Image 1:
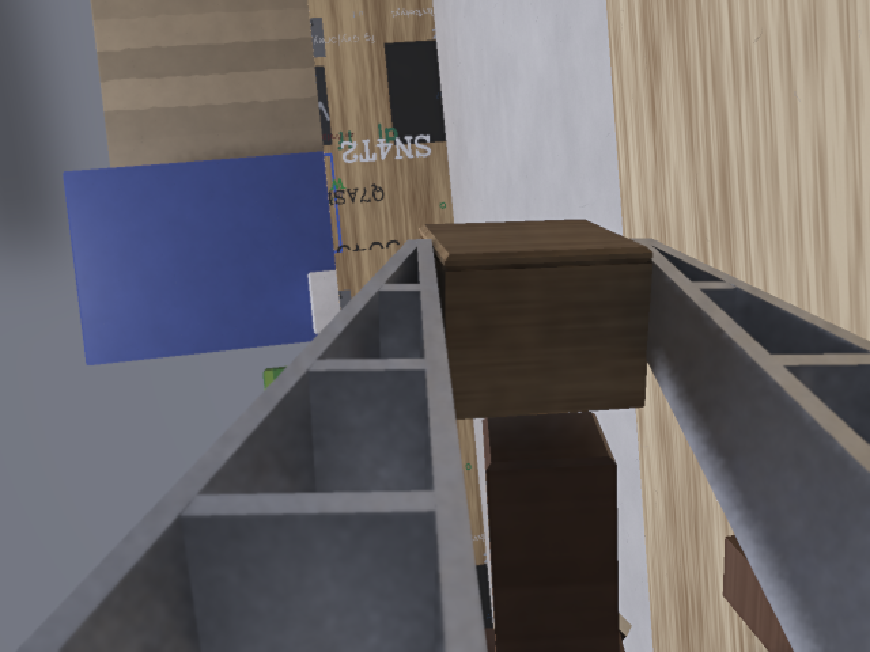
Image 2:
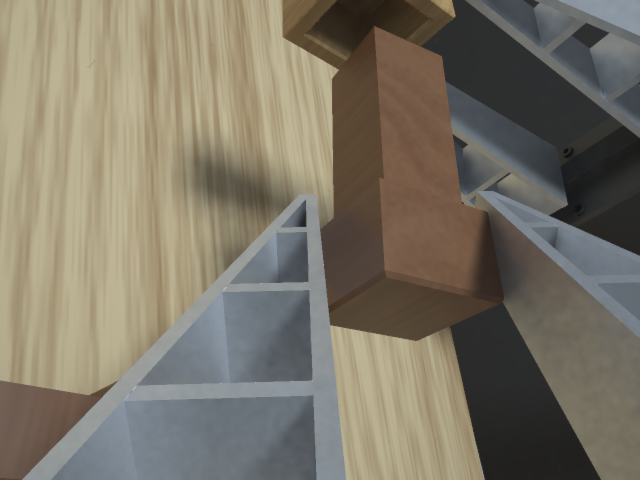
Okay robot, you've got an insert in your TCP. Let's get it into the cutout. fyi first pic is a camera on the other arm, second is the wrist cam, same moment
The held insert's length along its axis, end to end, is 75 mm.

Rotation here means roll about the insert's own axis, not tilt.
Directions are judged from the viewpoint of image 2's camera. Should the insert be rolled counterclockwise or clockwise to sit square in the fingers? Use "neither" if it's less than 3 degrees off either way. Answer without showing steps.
Counterclockwise

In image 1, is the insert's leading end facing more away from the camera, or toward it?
Toward
